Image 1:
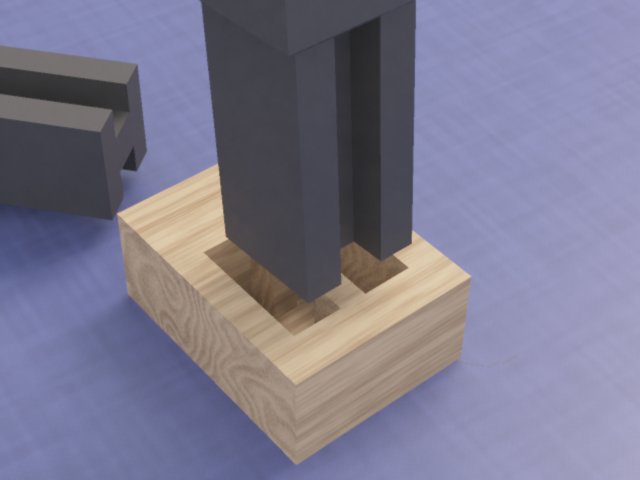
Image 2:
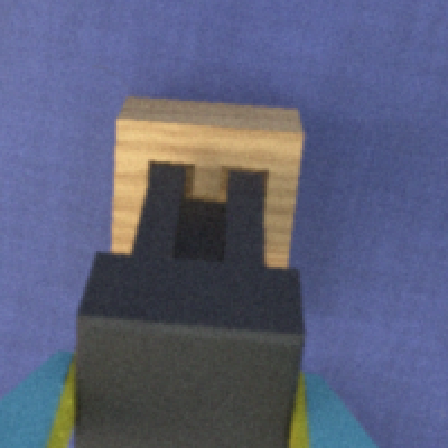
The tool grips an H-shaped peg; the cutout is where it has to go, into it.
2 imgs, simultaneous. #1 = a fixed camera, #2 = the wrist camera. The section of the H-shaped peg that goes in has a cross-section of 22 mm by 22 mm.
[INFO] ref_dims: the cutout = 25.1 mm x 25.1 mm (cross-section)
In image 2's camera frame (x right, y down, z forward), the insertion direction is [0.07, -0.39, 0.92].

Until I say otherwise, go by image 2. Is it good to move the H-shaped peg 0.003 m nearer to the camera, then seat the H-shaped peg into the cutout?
No. That move goes the wrong way. Tilt the H-shaped peg's tail end 4 degrees nearer to the camera, pivoting on its tip. Move the H-shaped peg 0.003 m further from the camera. Then guide it straight in.
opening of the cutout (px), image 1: (305,260)
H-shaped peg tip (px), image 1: (318,240)
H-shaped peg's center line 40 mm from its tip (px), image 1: (308,29)
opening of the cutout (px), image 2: (203,221)
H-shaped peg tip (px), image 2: (203,218)
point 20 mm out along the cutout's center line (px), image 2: (200,257)
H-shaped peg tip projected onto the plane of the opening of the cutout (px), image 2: (204,207)
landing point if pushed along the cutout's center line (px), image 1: (317,269)
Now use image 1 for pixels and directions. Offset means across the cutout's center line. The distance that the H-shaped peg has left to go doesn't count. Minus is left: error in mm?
2 mm
